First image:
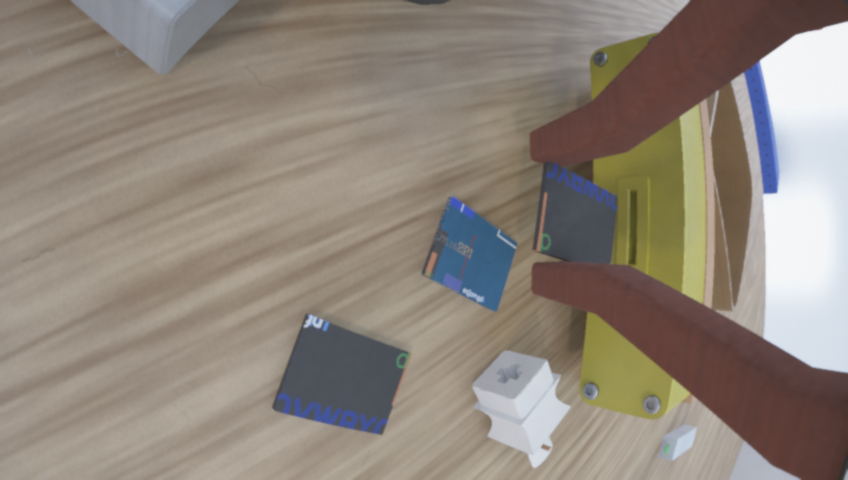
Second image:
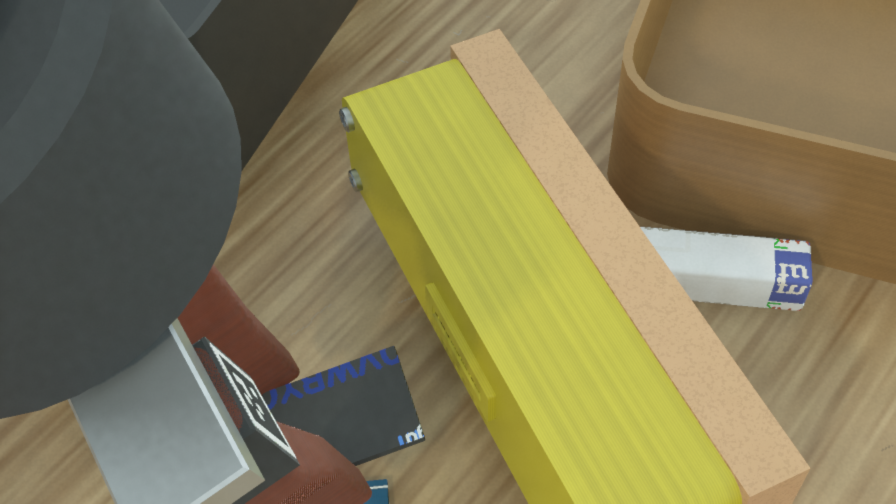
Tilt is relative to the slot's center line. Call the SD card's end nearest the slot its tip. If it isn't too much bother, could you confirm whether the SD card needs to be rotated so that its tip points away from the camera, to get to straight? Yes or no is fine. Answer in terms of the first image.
Yes
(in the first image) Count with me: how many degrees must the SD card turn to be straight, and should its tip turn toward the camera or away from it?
11 degrees, away from the camera.
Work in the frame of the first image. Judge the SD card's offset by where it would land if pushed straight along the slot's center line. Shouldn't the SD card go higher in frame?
Yes
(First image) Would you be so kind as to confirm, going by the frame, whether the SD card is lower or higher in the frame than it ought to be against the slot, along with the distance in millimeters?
Lower, 4.3 mm
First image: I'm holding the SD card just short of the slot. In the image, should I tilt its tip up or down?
Up
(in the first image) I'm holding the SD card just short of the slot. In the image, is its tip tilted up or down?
Down
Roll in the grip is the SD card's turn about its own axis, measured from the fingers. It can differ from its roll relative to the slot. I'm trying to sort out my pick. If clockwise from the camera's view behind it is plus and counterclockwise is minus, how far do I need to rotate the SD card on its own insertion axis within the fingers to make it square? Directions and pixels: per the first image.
2°
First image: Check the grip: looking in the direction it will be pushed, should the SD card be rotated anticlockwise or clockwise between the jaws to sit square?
It should be rotated clockwise between the jaws.
